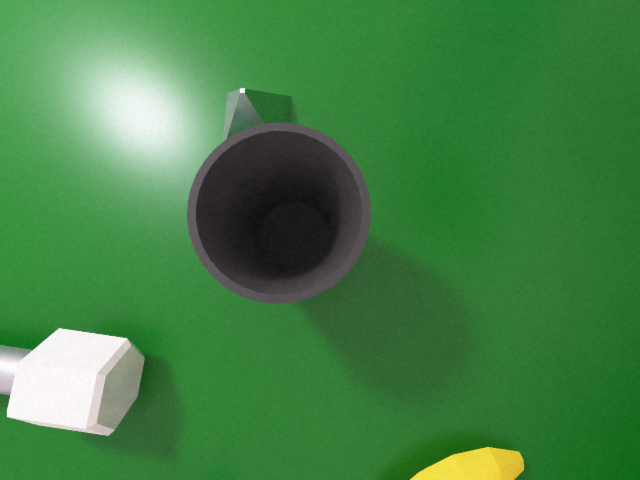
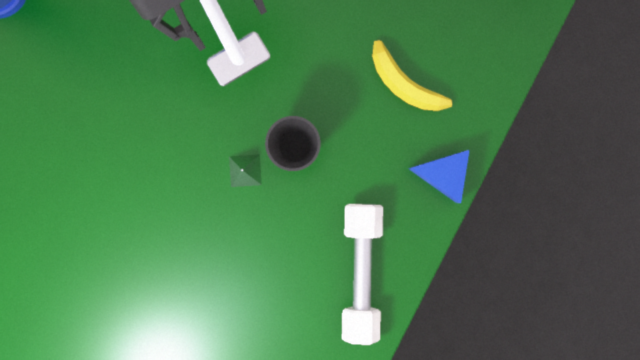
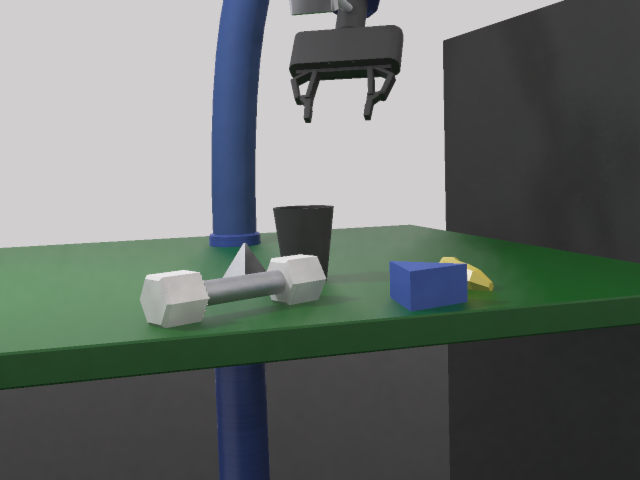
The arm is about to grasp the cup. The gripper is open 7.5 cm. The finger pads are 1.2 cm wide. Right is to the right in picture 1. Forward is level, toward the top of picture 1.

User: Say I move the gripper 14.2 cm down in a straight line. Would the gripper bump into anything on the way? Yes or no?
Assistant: No
